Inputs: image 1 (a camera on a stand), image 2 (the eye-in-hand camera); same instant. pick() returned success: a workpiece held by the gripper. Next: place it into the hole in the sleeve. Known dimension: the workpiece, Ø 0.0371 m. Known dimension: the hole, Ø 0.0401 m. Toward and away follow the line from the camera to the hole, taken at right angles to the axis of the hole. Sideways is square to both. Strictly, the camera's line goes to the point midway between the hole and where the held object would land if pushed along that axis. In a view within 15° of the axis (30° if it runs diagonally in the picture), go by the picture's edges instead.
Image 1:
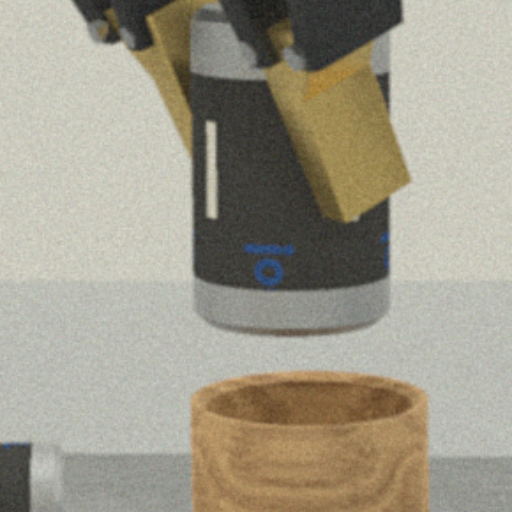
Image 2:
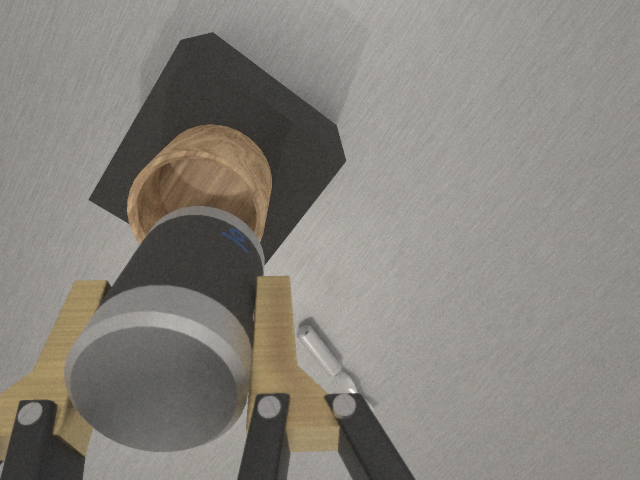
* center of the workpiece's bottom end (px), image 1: (291, 317)
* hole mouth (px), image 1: (309, 397)
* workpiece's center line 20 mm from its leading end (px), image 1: (291, 212)
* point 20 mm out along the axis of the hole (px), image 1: (308, 295)
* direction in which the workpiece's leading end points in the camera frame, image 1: [0.01, 0.99, 0.13]
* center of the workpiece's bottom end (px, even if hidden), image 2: (205, 259)
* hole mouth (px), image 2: (196, 217)
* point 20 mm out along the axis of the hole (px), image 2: (183, 243)
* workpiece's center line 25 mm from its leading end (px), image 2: (189, 302)
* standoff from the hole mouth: 17.5 mm
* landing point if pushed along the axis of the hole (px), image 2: (214, 235)
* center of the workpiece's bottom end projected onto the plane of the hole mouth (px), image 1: (292, 408)

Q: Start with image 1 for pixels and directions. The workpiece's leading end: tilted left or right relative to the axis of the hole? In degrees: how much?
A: 0°

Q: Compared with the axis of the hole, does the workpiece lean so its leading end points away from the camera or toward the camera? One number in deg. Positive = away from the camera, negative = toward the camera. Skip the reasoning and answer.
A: 1

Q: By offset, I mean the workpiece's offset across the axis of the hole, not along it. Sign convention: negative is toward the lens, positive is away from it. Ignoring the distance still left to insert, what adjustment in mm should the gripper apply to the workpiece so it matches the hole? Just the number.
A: 8.1

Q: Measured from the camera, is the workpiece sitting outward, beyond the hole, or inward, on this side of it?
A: Inward

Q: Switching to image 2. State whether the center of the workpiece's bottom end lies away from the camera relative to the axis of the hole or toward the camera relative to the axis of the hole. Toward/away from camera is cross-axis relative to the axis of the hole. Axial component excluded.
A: away

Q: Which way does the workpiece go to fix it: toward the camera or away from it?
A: Toward the camera, 3.4 mm.
